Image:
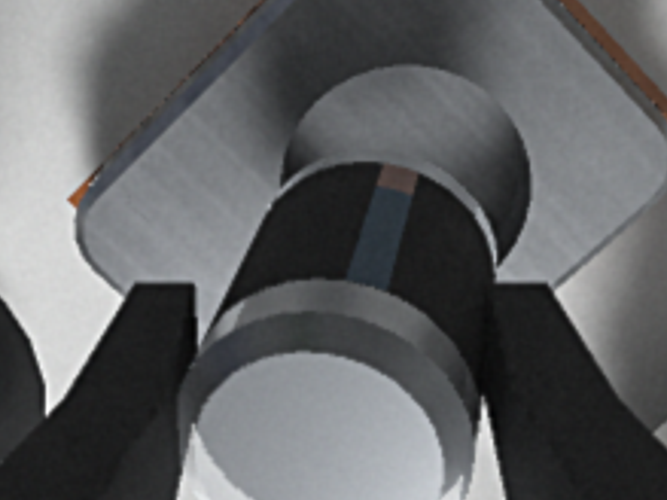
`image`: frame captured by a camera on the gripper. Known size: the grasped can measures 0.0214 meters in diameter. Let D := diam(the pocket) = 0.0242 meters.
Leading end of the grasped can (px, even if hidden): (379, 251)
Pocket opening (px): (405, 190)
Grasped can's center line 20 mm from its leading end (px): (346, 362)
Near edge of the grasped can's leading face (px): (369, 162)
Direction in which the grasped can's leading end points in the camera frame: [0.15, -0.44, 0.88]
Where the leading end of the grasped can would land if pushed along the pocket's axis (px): (377, 218)
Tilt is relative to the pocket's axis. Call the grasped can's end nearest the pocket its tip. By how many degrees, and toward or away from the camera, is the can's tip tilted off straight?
5 degrees, toward the camera.
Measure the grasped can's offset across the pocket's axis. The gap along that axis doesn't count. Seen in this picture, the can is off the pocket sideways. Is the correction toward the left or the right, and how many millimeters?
Toward the right, 3 mm
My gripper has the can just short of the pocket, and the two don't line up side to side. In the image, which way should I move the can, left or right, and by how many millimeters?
Right, 3 mm
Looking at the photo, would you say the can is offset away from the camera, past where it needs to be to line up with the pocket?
Yes
